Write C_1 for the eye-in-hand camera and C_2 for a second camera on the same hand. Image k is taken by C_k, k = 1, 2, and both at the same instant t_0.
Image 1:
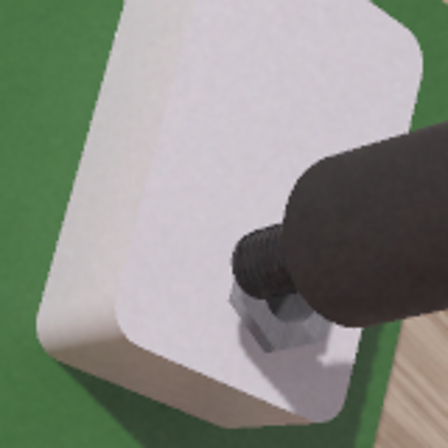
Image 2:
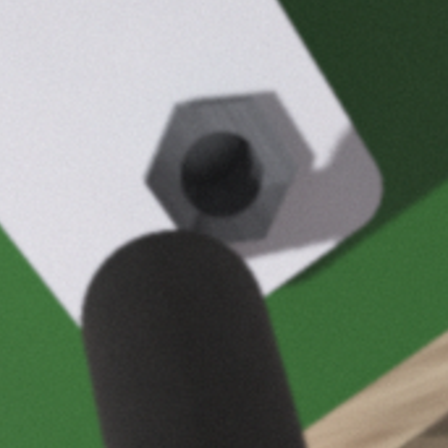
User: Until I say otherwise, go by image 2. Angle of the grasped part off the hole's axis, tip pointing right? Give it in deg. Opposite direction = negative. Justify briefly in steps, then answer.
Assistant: Tip at x=161, y=270
50 mm back along its center line: x=197, y=416
If it were straight, that would be at x=207, y=397
The difference has a component of 10.5 px left
At about 9.88 px/mm, that's 10.5 / 9.88 = 1.1 mm
Its tail end leans asin(1.1 / 50) = 1° that way, so its tip points right
Answer: +1

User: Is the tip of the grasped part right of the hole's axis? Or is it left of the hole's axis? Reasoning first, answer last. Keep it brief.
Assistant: Tip at x=161, y=270, hole at x=221, y=175
Gap along the axis ≈ 9.1 mm
Pushed straight in, it lands at x=155, y=252
Its miss has a component of 68.9 px left
Scale that way ≈ 7.5 px/mm
Offset = 68.9 / 7.5 = 9.2 mm
Answer: Left

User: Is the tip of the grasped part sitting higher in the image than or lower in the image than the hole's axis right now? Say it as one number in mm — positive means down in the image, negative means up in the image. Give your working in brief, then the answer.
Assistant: Tip at x=161, y=270, hole at x=221, y=175
Gap along the axis ≈ 9.1 mm
Pushed straight in, it lands at x=155, y=252
Its miss has a component of 75.1 px down in the image
Scale that way ≈ 7.71 px/mm
Offset = 75.1 / 7.71 = 9.7 mm
Answer: +9.7

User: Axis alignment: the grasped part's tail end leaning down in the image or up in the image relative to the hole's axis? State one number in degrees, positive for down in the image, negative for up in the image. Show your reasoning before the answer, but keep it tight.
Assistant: Tip at x=161, y=270
50 mm back along its center line: x=197, y=416
If it were straight, that would be at x=207, y=397
The difference has a component of 19.2 px down in the image
At about 9.49 px/mm, that's 19.2 / 9.49 = 2.0 mm
Its tail end leans asin(2.0 / 50) = 2° that way, so its tip points up in the image
Answer: +2
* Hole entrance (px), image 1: x=291, y=289
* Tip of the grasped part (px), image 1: x=258, y=265
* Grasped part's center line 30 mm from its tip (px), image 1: x=399, y=229
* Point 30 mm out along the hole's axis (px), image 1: x=431, y=259
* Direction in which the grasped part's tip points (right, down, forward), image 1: [-0.52, -0.03, 0.85]
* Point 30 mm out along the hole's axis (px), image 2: x=254, y=228
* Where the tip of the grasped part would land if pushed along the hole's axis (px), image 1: x=221, y=275
